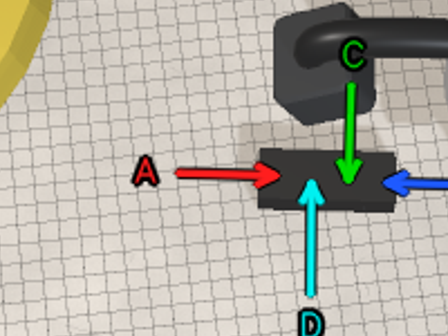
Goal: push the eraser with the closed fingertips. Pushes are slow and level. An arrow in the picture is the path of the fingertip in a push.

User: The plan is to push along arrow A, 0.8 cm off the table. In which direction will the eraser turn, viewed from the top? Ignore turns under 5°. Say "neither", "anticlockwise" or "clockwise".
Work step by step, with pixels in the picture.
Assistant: The push goes from (179, 173) to (275, 175).
In the picture, it goes mostly right.
The center of mass is at (326, 180).
The push's line passes through the center of mass.
Pushing right, through the center of mass, slides it with almost no turn.
Answer: neither
